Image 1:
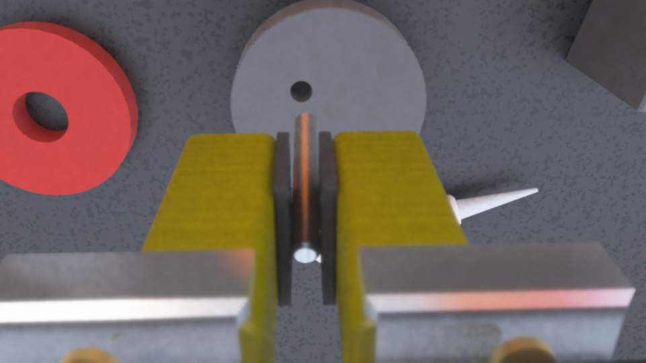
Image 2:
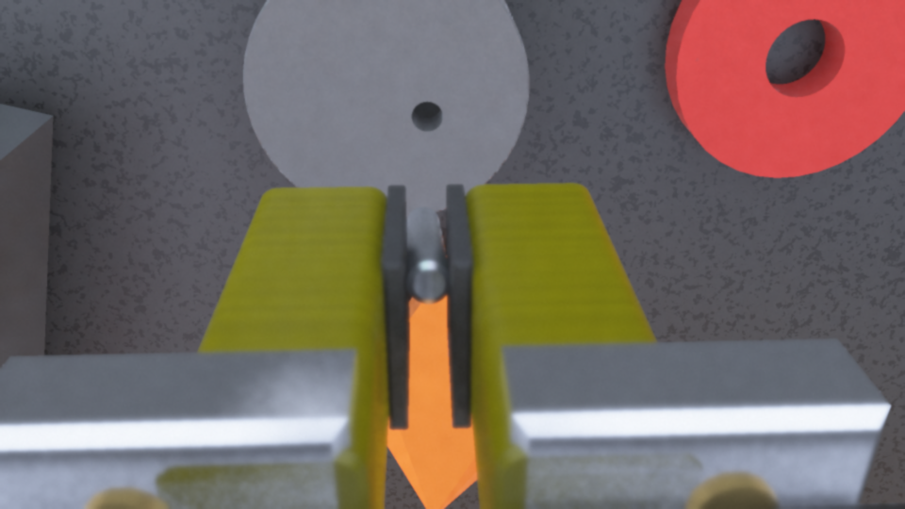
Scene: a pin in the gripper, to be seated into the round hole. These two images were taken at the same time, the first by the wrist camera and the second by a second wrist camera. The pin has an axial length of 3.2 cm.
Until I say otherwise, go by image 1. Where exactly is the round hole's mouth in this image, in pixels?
[301, 91]

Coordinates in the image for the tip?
[306, 120]

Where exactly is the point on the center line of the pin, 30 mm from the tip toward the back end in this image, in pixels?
[305, 246]

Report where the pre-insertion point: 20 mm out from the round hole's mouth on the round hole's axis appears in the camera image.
[301, 124]

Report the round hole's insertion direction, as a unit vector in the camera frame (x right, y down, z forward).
[-0.03, -0.46, 0.89]

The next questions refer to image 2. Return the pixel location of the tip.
[423, 221]

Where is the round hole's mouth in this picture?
[427, 116]

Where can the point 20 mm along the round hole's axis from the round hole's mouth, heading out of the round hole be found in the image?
[428, 163]

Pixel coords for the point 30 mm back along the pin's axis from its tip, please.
[428, 279]

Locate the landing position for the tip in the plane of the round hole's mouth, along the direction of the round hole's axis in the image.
[422, 142]

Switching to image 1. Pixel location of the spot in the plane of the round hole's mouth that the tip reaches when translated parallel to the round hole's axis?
[304, 72]

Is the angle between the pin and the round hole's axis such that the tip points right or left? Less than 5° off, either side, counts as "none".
none

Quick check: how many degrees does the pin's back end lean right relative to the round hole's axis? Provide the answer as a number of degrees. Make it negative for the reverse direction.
-1.1

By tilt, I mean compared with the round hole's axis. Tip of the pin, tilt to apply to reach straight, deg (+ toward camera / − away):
-15.4°

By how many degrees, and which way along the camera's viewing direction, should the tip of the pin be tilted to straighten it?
15.4° away from the camera

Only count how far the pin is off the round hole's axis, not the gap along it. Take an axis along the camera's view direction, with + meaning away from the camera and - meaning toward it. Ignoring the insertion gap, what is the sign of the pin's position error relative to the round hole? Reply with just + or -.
-

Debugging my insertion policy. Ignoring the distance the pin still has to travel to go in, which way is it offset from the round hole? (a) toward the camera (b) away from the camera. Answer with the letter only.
a

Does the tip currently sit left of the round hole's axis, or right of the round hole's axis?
Right
